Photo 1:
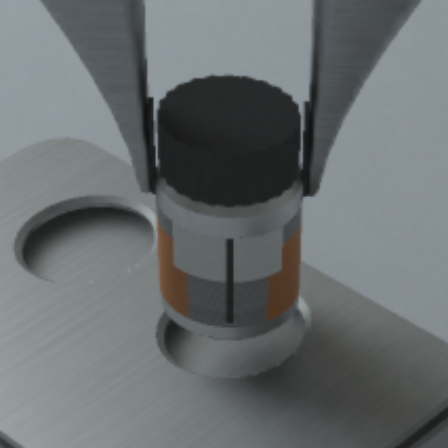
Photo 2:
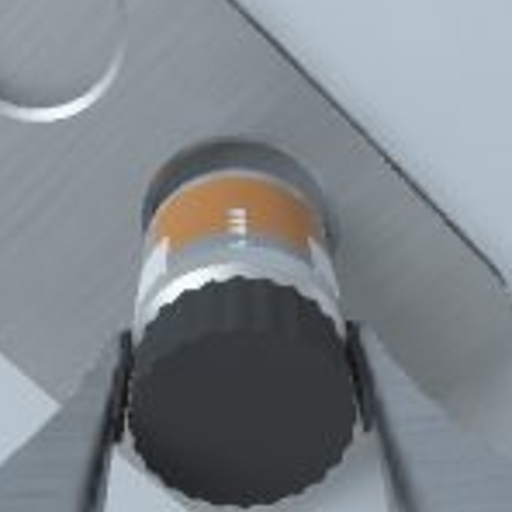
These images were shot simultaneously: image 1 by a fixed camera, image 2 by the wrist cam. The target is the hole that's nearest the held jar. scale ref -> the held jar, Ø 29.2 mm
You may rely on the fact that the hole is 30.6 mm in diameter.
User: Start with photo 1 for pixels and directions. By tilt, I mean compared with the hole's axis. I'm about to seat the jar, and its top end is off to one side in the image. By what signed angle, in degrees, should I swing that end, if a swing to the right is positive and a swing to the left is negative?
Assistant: -7°
